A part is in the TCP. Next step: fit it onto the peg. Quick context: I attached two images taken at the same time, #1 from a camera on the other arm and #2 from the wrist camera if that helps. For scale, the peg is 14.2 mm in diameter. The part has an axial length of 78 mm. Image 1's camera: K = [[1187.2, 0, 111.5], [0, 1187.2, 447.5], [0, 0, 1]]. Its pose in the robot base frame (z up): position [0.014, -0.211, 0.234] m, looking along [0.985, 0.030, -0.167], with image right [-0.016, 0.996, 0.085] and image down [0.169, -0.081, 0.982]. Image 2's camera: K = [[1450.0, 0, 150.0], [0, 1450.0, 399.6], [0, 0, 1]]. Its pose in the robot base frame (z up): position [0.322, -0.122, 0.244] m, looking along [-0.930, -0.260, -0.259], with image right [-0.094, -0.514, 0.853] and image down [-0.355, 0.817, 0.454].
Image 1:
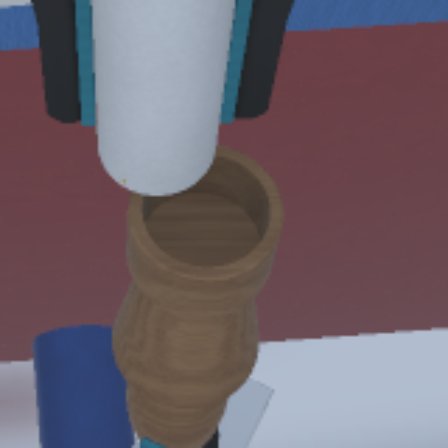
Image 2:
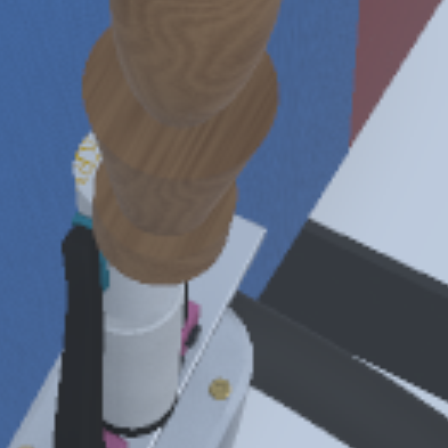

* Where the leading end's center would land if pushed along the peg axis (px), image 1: (206, 204)

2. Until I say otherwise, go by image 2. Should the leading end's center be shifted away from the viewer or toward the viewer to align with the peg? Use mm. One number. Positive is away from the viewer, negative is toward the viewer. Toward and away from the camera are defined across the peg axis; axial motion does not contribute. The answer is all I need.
8.9

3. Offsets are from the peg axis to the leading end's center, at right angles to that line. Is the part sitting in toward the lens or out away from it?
in
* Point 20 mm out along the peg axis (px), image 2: (123, 97)
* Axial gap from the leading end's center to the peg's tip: 1.3 mm
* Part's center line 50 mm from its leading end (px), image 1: (180, 373)
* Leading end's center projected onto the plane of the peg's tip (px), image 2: (160, 226)
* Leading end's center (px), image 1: (206, 209)
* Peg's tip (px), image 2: (125, 167)
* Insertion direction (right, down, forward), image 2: [0.00, 0.28, 0.96]
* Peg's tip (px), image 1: (156, 142)
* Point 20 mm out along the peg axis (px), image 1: (153, 221)
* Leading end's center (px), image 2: (160, 222)

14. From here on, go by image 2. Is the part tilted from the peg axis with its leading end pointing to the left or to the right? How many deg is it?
Left, 3 deg
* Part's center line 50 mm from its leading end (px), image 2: (189, 29)
